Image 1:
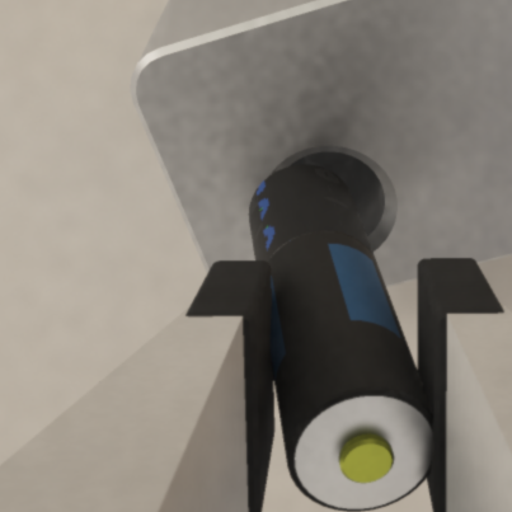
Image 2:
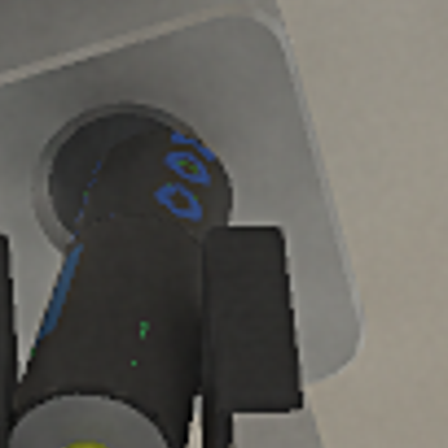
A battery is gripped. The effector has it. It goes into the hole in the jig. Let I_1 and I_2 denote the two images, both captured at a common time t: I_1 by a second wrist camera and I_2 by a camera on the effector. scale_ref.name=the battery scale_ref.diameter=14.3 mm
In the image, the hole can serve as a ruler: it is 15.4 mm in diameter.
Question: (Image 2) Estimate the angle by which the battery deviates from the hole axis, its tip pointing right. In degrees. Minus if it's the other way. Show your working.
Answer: Tip at [161, 195]
30 mm back along its center line: [122, 340]
If it were straight, that would be at [174, 329]
The difference has a component of 52.4 px left
At about 11.68 px/mm, that's 52.4 / 11.68 = 4.5 mm
Its back end leans asin(4.5 / 30) = 9° that way, so its tip points right
Answer: +9
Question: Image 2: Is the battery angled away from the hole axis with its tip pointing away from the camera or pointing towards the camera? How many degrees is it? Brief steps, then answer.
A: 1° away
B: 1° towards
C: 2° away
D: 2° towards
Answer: Tip at [161, 195]
30 mm back along its center line: [122, 340]
If it were straight, that would be at [174, 329]
The difference has a component of 9.2 px away from the camera
At about 10.34 px/mm, that's 9.2 / 10.34 = 0.9 mm
Its back end leans asin(0.9 / 30) = 2° that way, so its tip points towards the camera
Answer: D
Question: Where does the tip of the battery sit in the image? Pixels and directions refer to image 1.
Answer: [301, 211]
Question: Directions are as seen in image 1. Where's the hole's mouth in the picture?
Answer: [328, 207]
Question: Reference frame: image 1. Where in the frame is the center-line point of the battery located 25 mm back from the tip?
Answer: [327, 309]
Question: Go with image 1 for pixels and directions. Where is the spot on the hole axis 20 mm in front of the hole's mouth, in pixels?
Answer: [327, 288]
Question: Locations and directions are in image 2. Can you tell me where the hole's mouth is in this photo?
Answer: [124, 191]
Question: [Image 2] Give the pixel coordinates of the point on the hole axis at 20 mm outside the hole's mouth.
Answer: [128, 274]
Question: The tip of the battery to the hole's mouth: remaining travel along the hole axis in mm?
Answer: 1.1 mm
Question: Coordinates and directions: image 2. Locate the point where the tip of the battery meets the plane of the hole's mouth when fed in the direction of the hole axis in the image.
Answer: [161, 191]
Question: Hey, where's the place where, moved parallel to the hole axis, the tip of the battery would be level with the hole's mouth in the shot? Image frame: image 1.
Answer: [301, 207]
